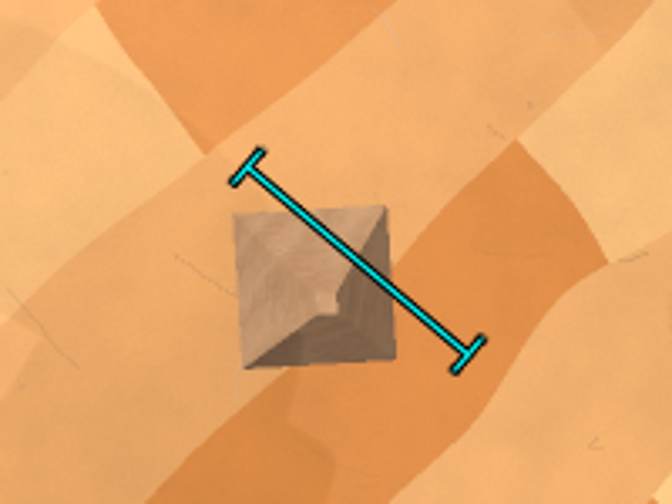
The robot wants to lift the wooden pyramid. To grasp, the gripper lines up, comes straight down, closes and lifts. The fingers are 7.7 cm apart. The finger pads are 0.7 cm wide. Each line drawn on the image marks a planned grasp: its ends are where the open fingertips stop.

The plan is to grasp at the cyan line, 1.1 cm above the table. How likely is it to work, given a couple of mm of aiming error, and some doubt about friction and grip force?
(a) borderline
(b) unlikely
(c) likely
b
